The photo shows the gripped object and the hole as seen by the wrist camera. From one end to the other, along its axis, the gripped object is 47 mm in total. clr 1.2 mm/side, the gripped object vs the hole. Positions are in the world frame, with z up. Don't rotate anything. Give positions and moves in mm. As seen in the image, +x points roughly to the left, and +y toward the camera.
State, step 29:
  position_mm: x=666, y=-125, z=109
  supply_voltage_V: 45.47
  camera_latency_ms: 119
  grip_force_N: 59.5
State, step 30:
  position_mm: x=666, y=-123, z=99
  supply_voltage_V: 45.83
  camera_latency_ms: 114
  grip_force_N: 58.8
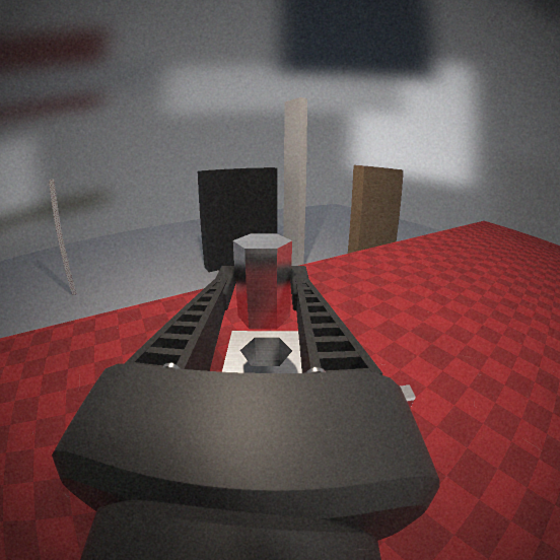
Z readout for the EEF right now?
99
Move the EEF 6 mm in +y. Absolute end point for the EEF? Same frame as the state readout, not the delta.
x=666, y=-117, z=99
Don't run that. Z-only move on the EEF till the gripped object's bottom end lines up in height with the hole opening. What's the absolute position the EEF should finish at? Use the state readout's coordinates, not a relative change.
x=666, y=-123, z=72
